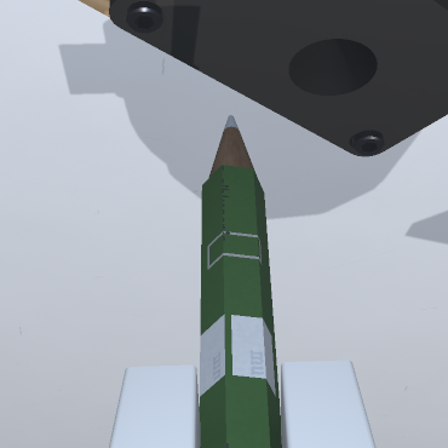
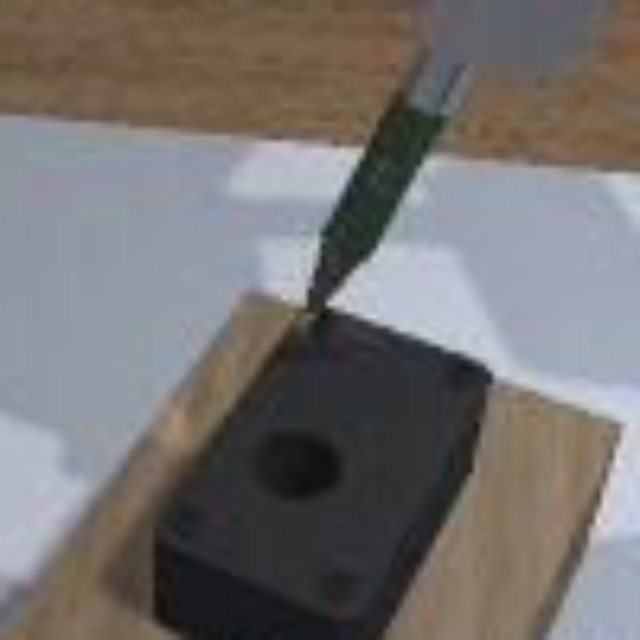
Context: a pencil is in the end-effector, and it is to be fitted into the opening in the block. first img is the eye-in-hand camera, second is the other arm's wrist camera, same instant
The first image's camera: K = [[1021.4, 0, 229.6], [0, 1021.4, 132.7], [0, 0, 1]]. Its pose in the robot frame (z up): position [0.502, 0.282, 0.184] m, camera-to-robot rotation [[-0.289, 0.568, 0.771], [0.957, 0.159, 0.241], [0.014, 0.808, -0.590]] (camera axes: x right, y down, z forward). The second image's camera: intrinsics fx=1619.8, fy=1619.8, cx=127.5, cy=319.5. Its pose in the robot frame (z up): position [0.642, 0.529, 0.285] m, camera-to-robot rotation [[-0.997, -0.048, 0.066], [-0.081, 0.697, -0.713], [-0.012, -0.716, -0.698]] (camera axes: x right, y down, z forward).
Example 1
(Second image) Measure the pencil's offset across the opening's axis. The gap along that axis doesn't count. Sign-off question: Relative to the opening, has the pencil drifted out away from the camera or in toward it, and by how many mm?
Out away from the camera, 19 mm

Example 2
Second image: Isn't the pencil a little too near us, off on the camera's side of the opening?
No

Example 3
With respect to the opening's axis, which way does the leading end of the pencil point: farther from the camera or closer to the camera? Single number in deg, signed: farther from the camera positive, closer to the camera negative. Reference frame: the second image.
-7

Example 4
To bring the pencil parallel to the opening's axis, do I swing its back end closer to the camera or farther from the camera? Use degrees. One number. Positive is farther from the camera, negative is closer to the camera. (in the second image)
-7

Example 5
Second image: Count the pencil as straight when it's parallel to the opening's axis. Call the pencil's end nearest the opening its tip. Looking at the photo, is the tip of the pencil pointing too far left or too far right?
It's pointing too far left.

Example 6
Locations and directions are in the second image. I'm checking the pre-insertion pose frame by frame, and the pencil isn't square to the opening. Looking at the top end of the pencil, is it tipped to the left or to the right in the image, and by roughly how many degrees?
To the right, about 19°
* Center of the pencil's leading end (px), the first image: (231, 117)
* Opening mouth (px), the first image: (332, 68)
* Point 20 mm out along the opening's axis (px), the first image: (341, 160)
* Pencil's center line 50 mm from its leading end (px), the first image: (237, 334)
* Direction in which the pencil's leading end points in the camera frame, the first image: [-0.02, -0.55, 0.83]
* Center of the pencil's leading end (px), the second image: (299, 329)
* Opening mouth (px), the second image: (296, 464)
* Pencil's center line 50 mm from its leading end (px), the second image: (422, 104)
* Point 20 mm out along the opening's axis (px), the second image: (304, 386)
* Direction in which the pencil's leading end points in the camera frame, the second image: [-0.33, 0.72, 0.61]
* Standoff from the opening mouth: 15 mm
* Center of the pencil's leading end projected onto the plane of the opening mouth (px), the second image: (294, 385)
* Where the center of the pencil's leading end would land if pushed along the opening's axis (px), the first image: (229, 50)

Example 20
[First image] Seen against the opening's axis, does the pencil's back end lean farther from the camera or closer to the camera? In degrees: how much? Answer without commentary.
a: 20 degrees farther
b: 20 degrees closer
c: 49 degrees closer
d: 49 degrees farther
b

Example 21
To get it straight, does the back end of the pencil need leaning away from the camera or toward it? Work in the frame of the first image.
Away from the camera

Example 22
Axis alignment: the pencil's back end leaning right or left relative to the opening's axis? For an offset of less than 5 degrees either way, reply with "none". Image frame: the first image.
none

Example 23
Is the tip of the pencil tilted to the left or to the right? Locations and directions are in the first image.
The tip is tilted to the left.
